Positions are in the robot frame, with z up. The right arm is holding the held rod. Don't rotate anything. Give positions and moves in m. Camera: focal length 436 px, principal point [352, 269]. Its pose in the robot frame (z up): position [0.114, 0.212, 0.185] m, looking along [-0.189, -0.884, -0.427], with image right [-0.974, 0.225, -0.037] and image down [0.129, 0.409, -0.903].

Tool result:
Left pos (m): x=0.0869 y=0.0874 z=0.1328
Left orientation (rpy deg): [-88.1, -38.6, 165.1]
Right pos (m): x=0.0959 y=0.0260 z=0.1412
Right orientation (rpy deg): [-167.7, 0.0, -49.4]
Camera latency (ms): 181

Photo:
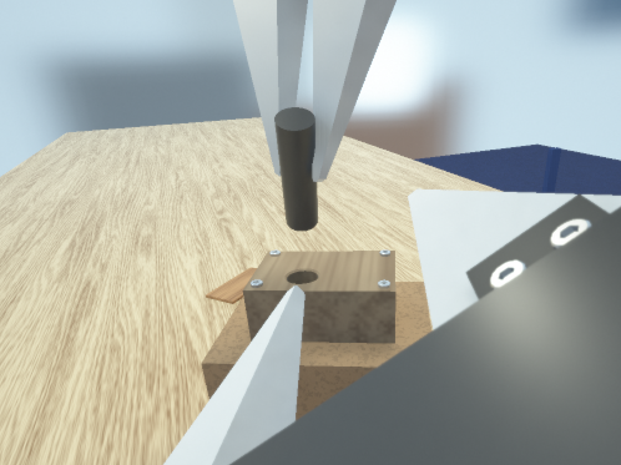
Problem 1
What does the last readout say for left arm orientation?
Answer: [-88.1, -38.6, 165.1]
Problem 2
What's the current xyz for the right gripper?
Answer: x=0.0959 y=0.0260 z=0.1412
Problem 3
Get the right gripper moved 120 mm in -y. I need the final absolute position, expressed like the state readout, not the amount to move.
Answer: x=0.0959 y=-0.0940 z=0.1412
